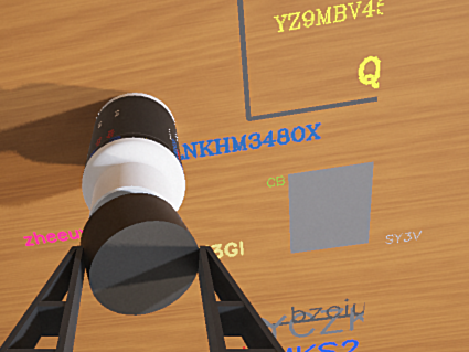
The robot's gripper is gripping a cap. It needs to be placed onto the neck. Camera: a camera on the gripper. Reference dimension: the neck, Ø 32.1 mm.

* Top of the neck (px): [132, 225]
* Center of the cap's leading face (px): [131, 238]
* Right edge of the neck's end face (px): [174, 226]
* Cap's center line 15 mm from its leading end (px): [143, 263]
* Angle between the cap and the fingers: 15 degrees
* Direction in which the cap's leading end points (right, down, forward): [-0.26, -0.43, 0.86]
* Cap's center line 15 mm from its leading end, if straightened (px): [131, 265]
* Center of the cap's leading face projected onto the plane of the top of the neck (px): [132, 225]

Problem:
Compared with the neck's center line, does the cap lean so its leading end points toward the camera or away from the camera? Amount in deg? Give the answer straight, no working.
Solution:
Away, 2 degrees

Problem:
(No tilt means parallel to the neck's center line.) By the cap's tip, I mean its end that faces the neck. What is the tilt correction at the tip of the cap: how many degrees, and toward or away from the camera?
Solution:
2° toward the camera

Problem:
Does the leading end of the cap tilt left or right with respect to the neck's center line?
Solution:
Left

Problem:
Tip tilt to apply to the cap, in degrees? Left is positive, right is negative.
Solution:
-15°
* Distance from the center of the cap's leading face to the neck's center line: 0.1 mm
